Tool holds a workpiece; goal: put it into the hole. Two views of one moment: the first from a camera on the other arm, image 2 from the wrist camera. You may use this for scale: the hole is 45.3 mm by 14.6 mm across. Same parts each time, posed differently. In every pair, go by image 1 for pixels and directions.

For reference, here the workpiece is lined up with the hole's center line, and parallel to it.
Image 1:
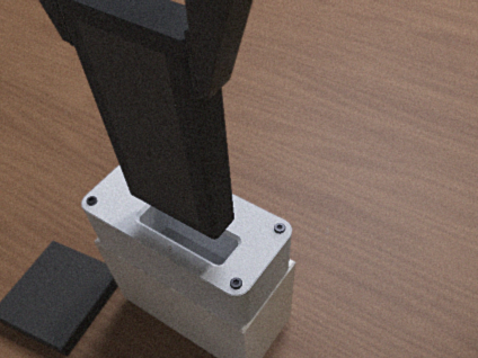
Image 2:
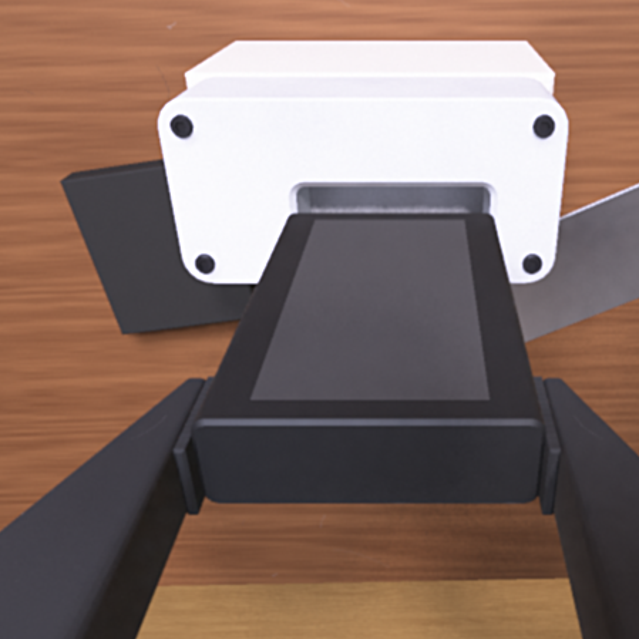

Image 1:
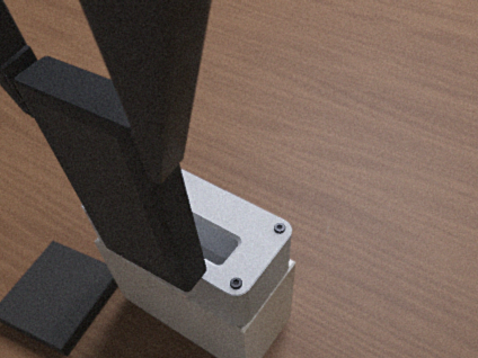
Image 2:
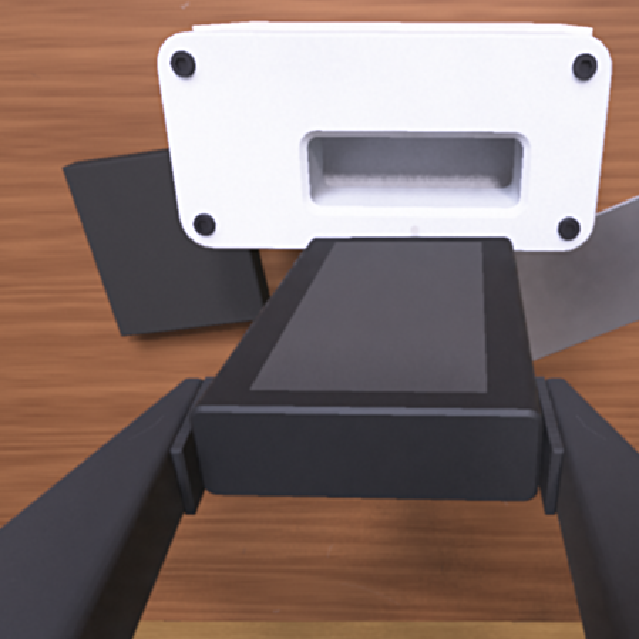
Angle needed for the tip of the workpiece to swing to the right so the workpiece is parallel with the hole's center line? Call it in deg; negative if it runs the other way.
-1
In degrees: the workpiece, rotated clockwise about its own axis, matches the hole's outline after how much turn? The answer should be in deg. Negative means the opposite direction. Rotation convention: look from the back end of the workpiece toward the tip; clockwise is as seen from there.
+1
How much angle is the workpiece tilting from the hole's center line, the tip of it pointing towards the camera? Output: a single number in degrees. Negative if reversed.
+2
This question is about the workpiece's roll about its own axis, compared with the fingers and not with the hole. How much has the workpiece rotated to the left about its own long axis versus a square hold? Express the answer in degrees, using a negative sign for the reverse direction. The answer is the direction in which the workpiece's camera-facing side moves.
-1
